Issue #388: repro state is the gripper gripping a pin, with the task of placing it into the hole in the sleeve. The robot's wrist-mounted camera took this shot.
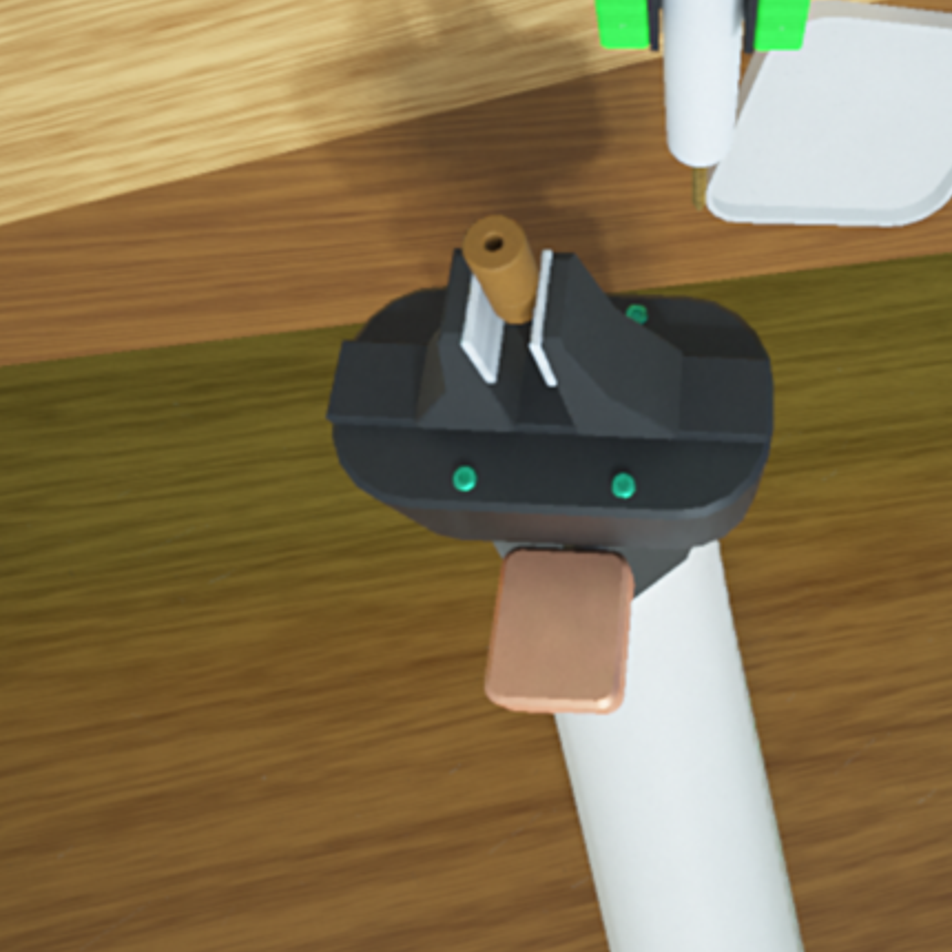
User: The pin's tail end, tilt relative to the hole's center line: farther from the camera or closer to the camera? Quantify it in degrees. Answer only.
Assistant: 0 degrees
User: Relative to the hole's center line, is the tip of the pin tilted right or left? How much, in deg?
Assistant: 0 degrees
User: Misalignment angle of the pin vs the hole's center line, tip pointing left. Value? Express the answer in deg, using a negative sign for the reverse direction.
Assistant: 0
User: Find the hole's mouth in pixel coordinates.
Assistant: [493, 242]
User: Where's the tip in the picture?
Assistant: [699, 210]
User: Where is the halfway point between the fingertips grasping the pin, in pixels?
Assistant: [702, 9]
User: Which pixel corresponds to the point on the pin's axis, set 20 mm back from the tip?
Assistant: [700, 144]
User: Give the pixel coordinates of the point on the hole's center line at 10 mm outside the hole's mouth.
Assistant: [480, 213]
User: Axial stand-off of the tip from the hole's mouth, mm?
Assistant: 2.2 mm
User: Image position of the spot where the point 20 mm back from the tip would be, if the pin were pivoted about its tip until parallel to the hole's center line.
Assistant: [700, 144]
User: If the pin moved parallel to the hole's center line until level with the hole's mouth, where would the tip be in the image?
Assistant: [699, 216]
